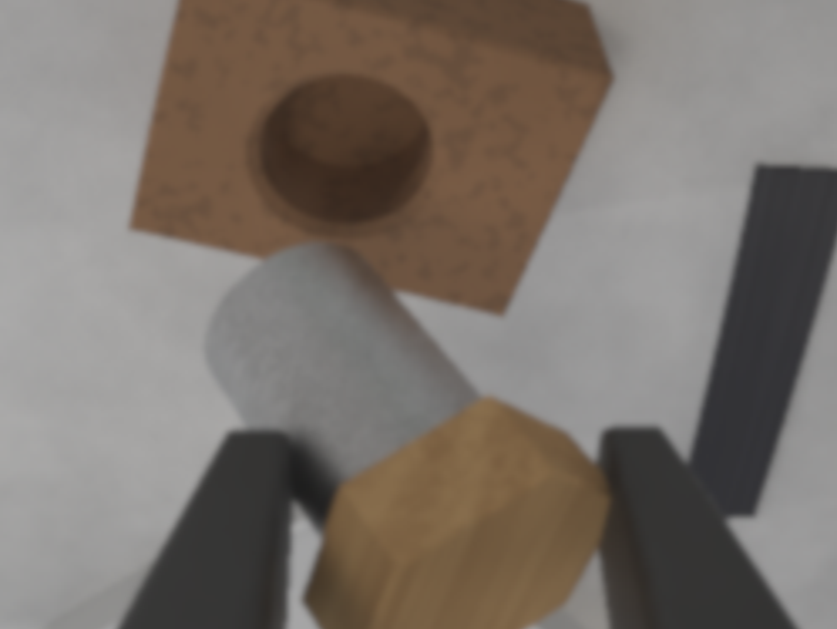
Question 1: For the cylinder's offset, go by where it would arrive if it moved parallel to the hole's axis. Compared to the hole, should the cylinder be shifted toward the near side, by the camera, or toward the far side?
Toward the near side, 8.8 mm.
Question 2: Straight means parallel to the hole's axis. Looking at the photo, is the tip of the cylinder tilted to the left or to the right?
To the left.
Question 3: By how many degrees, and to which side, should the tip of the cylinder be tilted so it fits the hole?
30.8° to the right
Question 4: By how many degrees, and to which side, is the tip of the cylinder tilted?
30.8° to the left
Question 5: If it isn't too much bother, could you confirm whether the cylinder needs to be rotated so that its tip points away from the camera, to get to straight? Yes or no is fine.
Yes
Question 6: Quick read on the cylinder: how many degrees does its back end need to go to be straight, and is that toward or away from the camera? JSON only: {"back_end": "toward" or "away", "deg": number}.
{"back_end": "toward", "deg": 3.4}
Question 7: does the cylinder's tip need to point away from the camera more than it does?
yes
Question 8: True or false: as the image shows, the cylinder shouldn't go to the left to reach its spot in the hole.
True
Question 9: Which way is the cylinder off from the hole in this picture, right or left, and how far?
Left, 6.6 mm
